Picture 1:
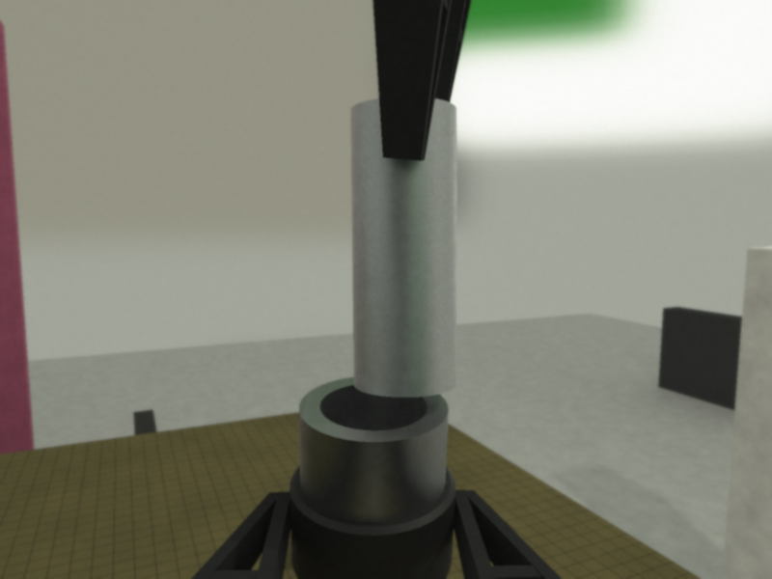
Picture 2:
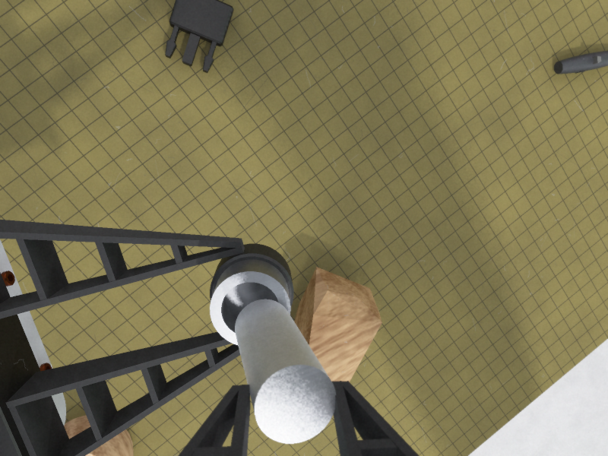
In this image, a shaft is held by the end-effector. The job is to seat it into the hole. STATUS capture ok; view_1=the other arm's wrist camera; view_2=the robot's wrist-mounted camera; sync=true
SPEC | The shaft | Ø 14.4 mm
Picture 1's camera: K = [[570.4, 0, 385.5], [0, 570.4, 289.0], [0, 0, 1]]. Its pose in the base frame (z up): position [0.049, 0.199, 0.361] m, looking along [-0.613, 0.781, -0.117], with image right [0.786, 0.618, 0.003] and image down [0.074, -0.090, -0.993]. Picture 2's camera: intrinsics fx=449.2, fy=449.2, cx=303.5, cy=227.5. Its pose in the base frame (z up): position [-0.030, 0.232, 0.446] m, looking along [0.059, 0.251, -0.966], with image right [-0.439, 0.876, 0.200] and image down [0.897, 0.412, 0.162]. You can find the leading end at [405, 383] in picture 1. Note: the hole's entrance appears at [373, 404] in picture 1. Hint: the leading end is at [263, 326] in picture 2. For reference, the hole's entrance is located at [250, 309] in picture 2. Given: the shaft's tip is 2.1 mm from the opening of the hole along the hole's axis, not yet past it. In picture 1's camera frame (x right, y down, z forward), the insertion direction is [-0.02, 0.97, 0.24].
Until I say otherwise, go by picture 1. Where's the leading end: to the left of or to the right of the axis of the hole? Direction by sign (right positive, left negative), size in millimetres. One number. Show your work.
Leading end at [405, 383], hole at [373, 404]
Gap along the axis ≈ 2.1 mm
Pushed straight in, it lands at [404, 397]
Its miss has a component of 30.7 px right
Scale that way ≈ 7.16 px/mm
Offset = 30.7 / 7.16 = 4.3 mm
Answer: 4.3
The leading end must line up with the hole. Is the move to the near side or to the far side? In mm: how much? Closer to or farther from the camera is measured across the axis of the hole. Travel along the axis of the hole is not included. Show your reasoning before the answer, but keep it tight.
Picture 1: leading end at [405, 383], hole at [373, 404]
Picture 2: leading end at [263, 326], hole at [250, 309]
Let g be the gap along the axis, d the offset away from picture 1's camera, and s the offset to the right in picture 1
s ≈ 4.3 mm
In picture 1 it looks 2.9 mm out along the axis: 0.9 g + 0.43 d - 0.01 s = 2.9
In picture 2 it looks 3.7 mm across the axis (right is positive): 0.96 d + 0.29 s = 3.7
Solving: g = 2.0 mm, d = 2.6 mm
Answer: near side, 2.6 mm
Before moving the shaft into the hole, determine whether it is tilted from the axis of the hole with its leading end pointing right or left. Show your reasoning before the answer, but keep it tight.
Leading end at [405, 383]
20 mm back along its center line: [404, 241]
If it were straight, that would be at [408, 243]
The difference has a component of 3.9 px left
At about 7.39 px/mm, that's 3.9 / 7.39 = 0.5 mm
Its rear end leans asin(0.5 / 20) = 1° that way, so its leading end points right
Answer: right
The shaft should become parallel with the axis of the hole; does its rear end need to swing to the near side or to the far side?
near side
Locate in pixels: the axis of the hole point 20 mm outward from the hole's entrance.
[375, 262]
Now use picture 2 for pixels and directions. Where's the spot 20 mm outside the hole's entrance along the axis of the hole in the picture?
[247, 345]
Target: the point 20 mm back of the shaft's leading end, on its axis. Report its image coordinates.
[277, 360]
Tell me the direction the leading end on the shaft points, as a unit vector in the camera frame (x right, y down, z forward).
[-0.24, -0.14, 0.96]
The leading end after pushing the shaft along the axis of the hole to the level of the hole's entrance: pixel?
[263, 323]
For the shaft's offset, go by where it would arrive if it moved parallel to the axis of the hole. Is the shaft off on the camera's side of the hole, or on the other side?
the other side
